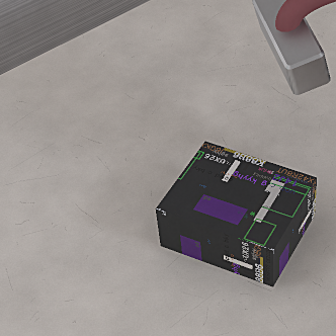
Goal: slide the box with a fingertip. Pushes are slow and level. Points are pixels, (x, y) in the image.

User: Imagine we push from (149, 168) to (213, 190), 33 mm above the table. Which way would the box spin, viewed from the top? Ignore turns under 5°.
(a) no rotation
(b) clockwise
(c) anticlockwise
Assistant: a

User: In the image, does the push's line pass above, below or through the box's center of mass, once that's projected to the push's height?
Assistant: Through it

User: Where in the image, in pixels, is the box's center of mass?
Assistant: (238, 212)

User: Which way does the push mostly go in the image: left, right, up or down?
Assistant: right
